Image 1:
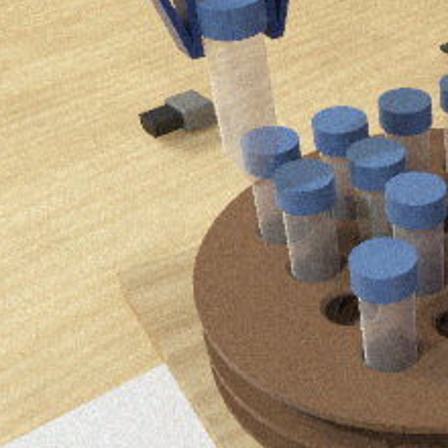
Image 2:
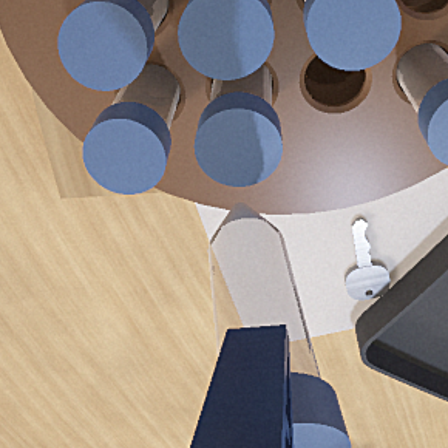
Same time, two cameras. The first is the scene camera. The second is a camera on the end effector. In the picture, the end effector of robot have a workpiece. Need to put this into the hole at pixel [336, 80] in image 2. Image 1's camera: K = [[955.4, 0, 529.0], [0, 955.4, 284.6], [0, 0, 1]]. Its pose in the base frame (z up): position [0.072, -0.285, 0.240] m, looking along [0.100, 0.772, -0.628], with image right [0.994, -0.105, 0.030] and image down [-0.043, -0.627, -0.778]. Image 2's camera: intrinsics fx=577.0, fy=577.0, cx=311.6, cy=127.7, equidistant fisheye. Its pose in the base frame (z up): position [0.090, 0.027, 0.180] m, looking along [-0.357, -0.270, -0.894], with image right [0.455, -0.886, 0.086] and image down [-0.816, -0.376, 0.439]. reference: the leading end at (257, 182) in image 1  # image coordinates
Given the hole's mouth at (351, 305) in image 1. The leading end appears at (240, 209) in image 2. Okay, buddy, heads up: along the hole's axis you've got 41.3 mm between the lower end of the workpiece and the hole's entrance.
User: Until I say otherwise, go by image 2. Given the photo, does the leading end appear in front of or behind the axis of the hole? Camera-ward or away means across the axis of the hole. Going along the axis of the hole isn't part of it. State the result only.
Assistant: Behind
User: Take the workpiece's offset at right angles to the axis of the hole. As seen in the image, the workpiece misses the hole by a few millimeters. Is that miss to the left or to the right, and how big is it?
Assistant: To the left, 30 mm
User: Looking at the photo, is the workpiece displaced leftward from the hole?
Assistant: Yes
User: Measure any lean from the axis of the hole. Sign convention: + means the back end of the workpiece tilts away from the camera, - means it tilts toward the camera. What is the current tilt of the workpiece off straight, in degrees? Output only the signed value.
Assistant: +2
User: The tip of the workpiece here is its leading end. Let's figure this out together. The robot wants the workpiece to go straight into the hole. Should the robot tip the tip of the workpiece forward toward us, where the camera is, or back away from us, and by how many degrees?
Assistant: Back away from us, 2 degrees.
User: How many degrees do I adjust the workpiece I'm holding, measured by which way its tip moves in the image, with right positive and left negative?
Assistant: 6°
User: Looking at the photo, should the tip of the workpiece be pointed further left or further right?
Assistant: It should be pointed further right.
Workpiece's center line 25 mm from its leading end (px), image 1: (247, 121)
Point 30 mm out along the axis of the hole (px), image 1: (343, 236)
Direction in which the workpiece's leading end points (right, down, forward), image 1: [-0.07, 0.71, 0.71]
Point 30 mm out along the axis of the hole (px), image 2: (350, 123)
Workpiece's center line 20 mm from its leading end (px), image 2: (248, 261)
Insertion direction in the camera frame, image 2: [-0.09, -0.44, 0.89]
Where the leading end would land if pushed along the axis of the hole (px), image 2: (243, 135)
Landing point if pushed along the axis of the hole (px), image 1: (274, 277)
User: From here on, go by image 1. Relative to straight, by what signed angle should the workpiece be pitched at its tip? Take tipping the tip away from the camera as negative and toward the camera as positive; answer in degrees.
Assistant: +6°
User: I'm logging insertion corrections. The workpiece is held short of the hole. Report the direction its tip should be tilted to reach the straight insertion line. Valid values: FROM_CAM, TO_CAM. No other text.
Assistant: TO_CAM
